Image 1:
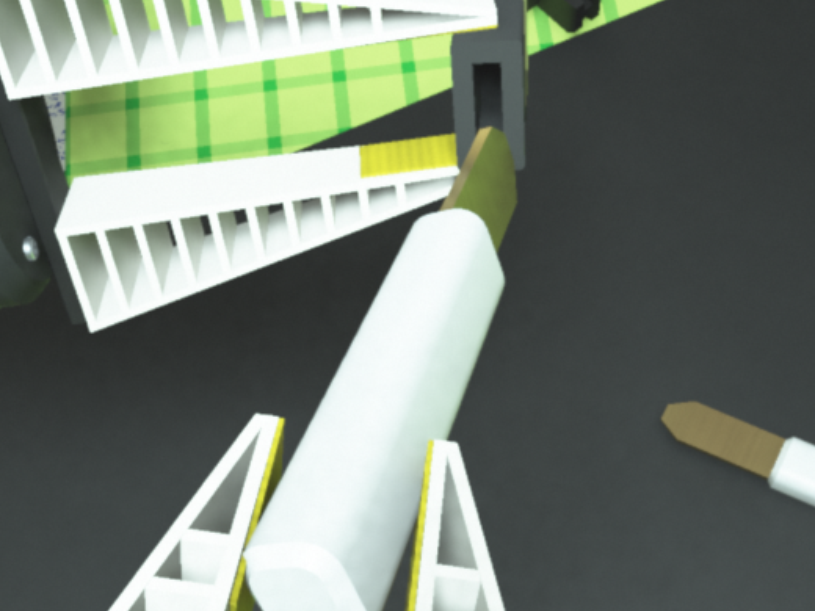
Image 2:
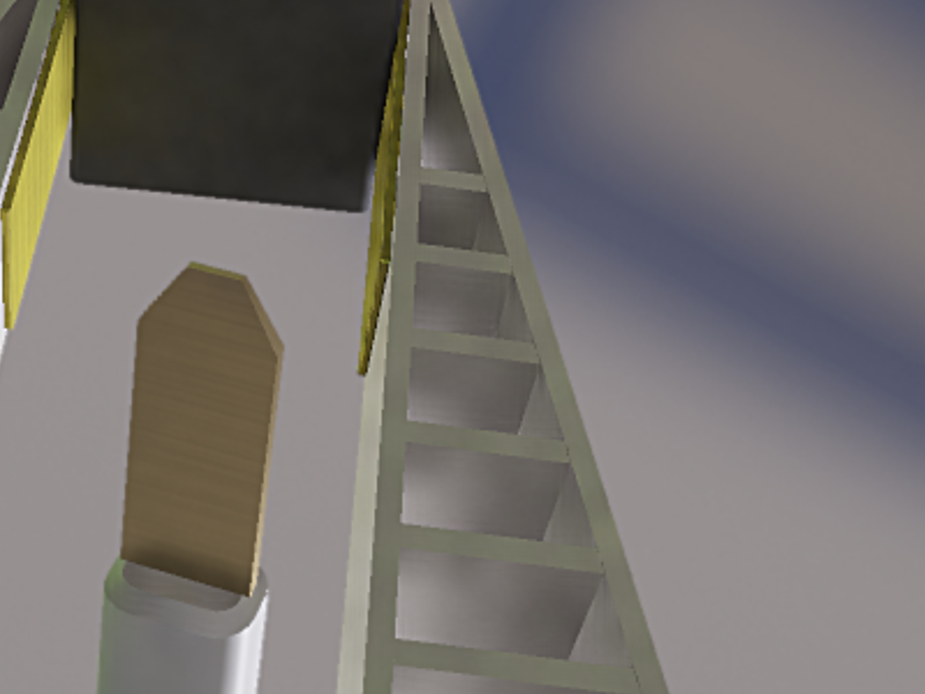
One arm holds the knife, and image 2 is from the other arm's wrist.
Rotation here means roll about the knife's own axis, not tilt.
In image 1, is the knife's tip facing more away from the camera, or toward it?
Away

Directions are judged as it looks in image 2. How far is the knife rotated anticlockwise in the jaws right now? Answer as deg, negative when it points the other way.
-27
